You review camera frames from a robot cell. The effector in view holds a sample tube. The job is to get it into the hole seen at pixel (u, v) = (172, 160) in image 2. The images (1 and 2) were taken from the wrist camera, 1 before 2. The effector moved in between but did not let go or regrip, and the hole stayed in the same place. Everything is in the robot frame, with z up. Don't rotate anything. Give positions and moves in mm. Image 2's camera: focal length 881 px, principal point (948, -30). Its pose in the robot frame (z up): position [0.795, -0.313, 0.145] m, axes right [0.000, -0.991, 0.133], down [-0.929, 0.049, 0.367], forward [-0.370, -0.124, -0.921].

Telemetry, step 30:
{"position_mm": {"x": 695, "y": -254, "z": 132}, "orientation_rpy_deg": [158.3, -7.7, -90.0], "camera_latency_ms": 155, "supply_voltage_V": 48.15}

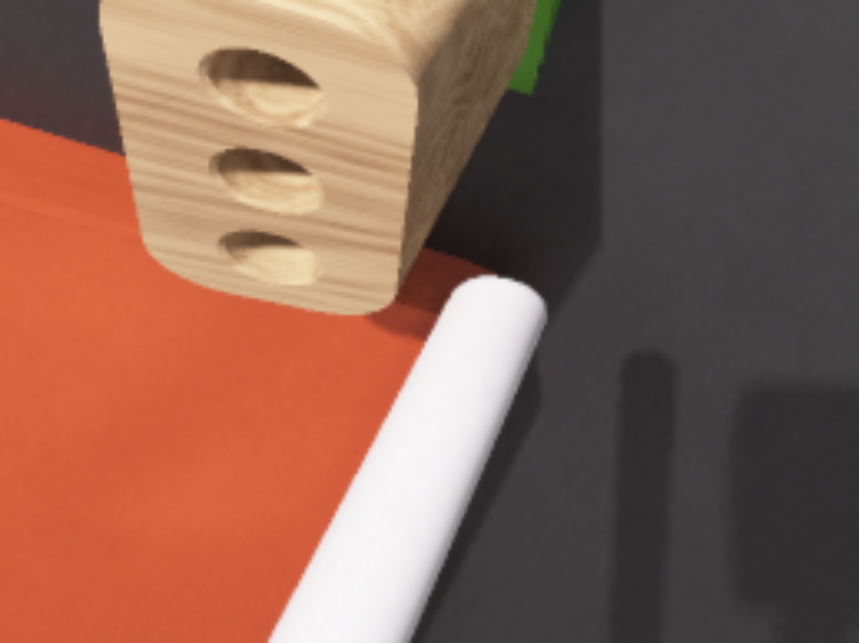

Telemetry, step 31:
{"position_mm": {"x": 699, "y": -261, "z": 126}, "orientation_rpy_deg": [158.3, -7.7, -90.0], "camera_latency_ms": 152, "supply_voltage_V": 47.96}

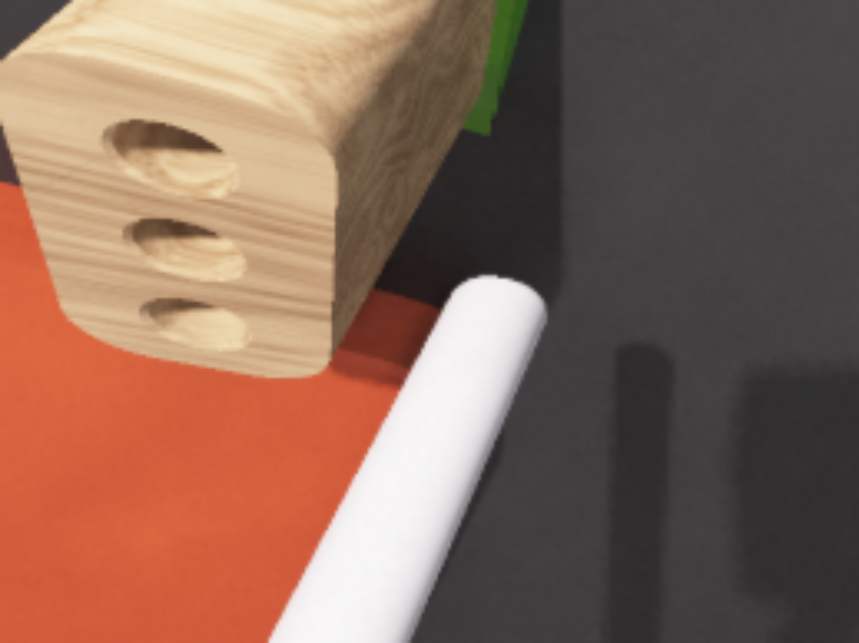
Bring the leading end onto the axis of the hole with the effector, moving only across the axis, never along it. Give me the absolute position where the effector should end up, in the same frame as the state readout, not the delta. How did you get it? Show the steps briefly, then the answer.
Now at {"x": 699, "y": -261, "z": 126}
Move by {"x": 22, "y": 27, "z": 3}
x: 699 + 22 = 721
y: -261 + 27 = -234
z: 126 + 3 = 129
=> {"x": 721, "y": -234, "z": 129}
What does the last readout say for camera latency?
152 ms
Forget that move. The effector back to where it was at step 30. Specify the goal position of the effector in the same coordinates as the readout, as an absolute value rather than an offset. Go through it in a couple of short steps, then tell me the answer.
Now at {"x": 699, "y": -261, "z": 126}
Move by {"x": -4, "y": 7, "z": 6}
x: 699 - 4 = 695
y: -261 + 7 = -254
z: 126 + 6 = 132
=> {"x": 695, "y": -254, "z": 132}
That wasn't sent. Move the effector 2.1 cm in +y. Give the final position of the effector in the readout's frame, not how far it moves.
{"x": 699, "y": -240, "z": 126}
